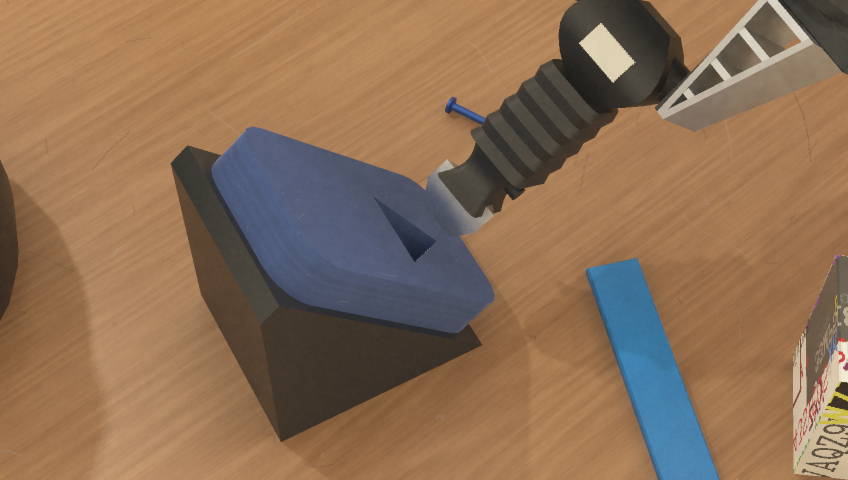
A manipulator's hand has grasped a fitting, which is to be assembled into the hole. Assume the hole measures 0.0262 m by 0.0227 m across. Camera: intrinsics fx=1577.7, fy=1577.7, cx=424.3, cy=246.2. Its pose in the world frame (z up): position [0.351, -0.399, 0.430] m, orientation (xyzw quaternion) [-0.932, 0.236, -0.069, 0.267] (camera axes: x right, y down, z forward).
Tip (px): [440, 219]
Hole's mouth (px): [408, 233]
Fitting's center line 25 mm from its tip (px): [500, 164]
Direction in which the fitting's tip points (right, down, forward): [-0.70, 0.64, 0.33]
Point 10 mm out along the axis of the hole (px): [431, 211]
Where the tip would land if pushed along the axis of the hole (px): [417, 241]
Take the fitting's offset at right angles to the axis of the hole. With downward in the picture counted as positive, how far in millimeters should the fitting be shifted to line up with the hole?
-3.7 mm
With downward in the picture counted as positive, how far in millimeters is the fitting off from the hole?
+3.7 mm
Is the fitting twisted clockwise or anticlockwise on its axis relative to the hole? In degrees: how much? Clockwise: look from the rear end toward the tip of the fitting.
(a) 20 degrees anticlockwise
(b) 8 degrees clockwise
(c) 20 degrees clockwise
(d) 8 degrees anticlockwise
a
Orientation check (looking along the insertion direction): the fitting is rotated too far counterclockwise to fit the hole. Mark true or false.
True
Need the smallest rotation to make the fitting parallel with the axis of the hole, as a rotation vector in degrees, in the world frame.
[0, -1, 1]
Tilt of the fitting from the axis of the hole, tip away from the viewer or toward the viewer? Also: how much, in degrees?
Toward, 1 degree
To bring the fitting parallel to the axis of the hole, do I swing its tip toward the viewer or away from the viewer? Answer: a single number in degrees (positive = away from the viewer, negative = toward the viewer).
1
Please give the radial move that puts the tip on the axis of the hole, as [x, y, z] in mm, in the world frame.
[-1.8, 2.6, 2.1]
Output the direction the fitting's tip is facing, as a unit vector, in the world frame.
[-0.78, 0.01, -0.62]
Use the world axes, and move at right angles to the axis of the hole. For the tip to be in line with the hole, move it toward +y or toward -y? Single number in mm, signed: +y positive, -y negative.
2.6
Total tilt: 1 degree
